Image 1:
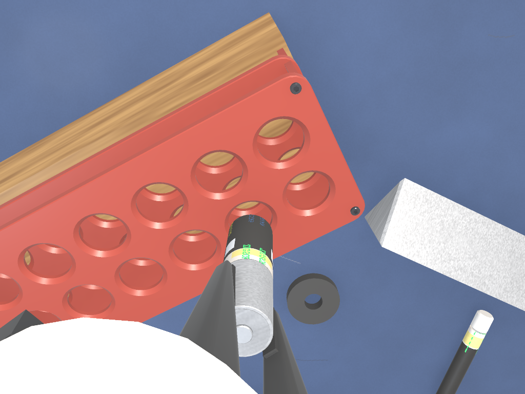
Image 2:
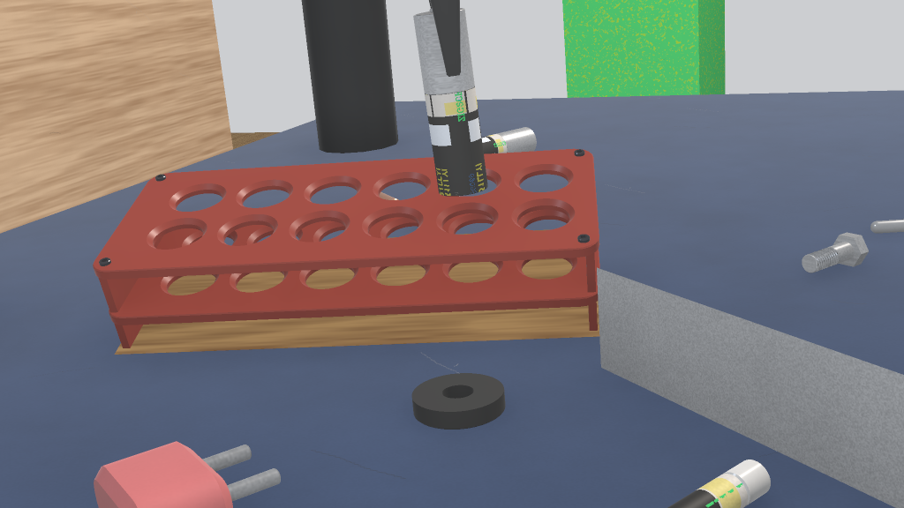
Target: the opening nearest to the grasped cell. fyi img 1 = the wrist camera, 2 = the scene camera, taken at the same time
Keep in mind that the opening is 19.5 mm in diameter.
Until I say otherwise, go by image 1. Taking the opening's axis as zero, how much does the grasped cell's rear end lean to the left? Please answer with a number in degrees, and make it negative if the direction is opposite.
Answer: 7
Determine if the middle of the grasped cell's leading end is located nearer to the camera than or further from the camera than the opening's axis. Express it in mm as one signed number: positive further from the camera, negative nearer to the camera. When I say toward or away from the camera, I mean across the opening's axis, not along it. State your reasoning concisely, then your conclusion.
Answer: Image 1: tip at (250, 234), opening at (251, 222)
Image 2: tip at (463, 190), opening at (467, 218)
Let g be the gap along the axis, d the offset away from image 1's camera, and s the offset to the right in image 1
s ≈ -1.2 mm
In image 1 it looks 4.6 mm out along the axis: 0.61 g + 0.8 d = 4.6
In image 2 it looks 10.4 mm out along the axis: 0.86 g - 0.46 d - 0.21 s = 10.4
Solving: g = 10.6 mm, d = -2.3 mm
=> -2.3
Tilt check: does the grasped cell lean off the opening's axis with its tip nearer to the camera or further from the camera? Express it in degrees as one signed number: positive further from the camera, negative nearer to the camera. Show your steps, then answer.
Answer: If it were straight, the grasped cell would be seen about 39° from end-on
It's seen about 26° from end-on
Its rear end leans 39 - 26 = 13° nearer to the camera, so its tip points further from the camera
=> 13
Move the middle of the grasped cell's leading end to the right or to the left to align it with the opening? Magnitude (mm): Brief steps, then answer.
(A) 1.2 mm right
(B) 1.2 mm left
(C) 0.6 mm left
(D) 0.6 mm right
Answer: Tip at (250, 234), opening at (251, 222)
Gap along the axis ≈ 10.5 mm
Pushed straight in, it lands at (247, 219)
Its miss has a component of 2.8 px to the left
Scale that way ≈ 2.3 px/mm
Offset = 2.8 / 2.3 = 1.2 mm
=> A
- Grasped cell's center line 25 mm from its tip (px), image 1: (248, 264)
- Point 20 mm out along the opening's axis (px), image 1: (257, 252)
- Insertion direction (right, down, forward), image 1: [-0.15, -0.55, 0.82]
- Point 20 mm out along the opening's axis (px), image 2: (461, 170)
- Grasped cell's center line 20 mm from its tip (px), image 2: (456, 137)
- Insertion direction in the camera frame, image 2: [0.11, 0.84, 0.53]
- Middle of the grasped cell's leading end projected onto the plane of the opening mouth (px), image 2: (466, 214)
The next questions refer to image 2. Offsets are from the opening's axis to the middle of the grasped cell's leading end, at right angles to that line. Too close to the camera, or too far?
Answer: Too far.
